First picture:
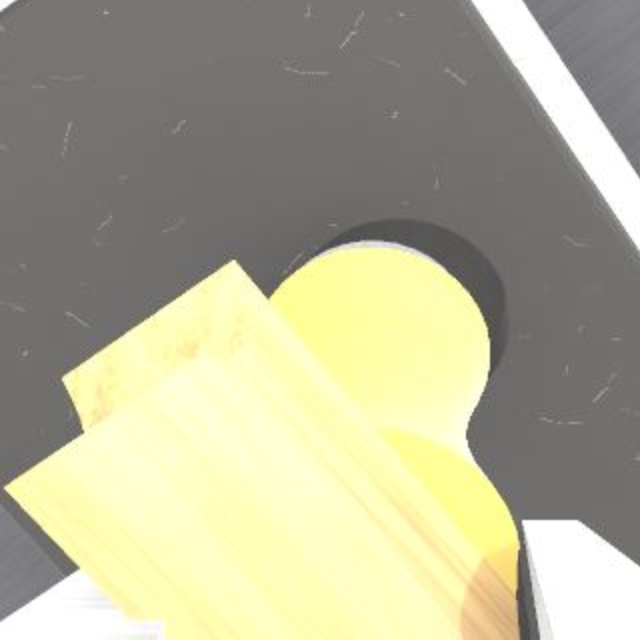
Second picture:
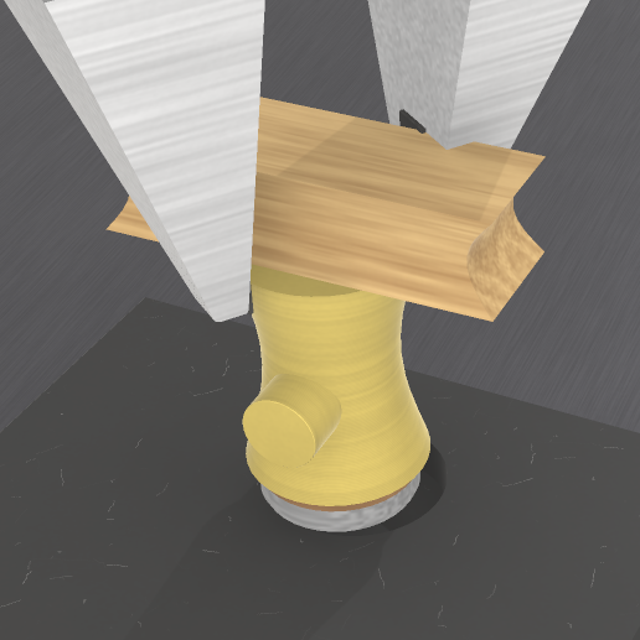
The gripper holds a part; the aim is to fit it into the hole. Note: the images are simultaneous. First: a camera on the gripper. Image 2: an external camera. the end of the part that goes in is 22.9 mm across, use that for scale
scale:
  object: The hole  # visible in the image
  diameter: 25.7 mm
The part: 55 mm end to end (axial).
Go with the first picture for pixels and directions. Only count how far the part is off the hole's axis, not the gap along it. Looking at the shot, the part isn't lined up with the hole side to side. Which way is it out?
Left
